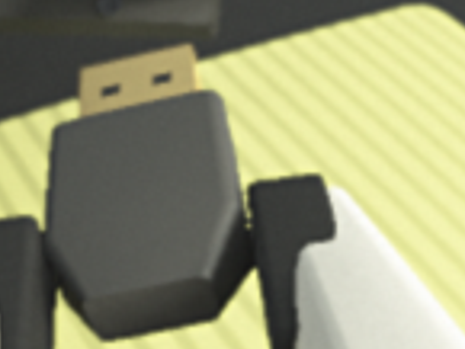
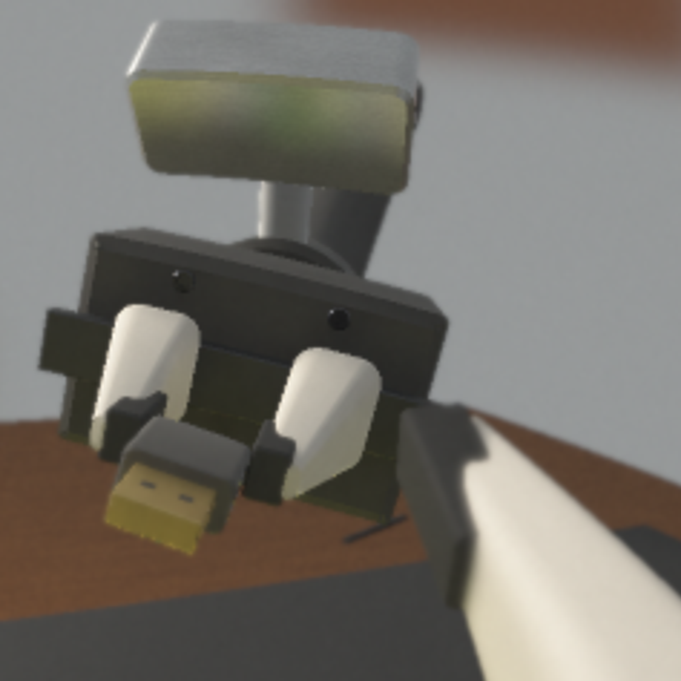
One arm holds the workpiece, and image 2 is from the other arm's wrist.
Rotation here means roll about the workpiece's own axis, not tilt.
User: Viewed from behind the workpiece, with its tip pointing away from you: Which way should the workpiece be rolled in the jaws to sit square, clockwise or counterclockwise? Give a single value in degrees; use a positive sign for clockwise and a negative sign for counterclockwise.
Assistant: 5
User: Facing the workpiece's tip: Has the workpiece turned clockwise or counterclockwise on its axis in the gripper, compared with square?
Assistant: Clockwise
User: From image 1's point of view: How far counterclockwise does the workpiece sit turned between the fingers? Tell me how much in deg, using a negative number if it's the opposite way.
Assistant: 5
